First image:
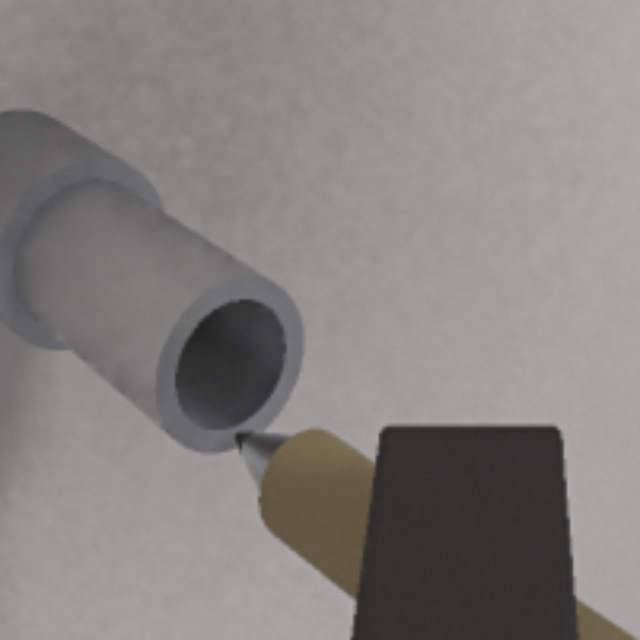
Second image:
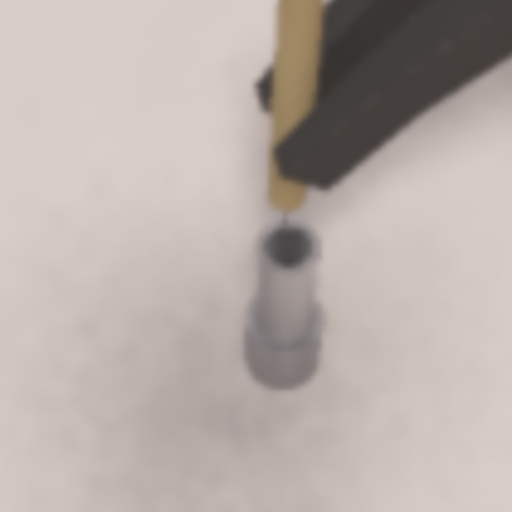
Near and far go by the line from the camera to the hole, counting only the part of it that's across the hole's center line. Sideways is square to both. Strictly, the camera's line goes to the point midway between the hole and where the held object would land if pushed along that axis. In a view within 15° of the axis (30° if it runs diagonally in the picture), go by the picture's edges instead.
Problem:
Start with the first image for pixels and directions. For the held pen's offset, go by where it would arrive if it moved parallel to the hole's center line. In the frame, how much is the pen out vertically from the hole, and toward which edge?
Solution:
4.0 mm, toward the bottom edge
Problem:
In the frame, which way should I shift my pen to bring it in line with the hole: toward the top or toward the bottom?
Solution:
top
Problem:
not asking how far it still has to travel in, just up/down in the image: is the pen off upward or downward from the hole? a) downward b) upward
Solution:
a
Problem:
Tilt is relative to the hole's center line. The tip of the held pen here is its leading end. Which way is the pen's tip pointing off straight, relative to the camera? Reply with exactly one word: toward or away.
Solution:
away
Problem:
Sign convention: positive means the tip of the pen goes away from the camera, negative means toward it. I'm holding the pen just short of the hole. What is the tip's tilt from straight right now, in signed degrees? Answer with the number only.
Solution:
2
